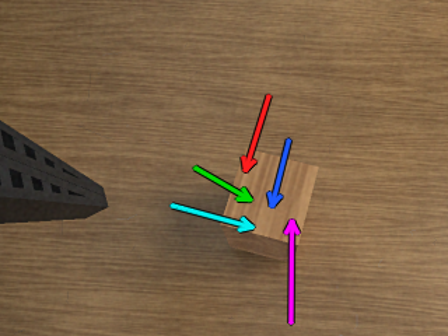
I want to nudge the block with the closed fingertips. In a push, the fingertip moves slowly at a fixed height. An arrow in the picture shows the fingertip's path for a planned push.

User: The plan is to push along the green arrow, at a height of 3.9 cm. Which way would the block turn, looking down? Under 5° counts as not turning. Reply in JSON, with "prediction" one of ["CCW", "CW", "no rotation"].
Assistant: {"prediction": "no rotation"}
